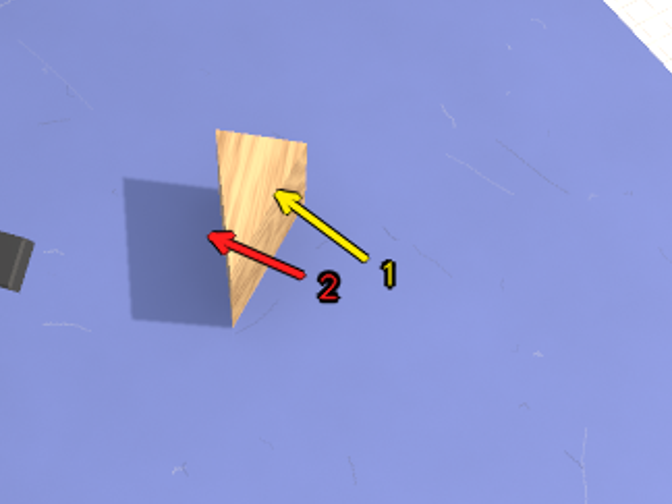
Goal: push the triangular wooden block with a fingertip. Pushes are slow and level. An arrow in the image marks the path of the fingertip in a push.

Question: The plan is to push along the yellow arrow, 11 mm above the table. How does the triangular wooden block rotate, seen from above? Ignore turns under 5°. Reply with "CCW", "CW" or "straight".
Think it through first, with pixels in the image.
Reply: The push goes from (364, 258) to (278, 194).
In the image, it goes mostly left.
The center of mass is at (251, 210). Projected to the push's height, it's at (252, 222).
The push's line passes above the center of mass.
Pushing left, above the center of mass, turns it counterclockwise.
Answer: CCW
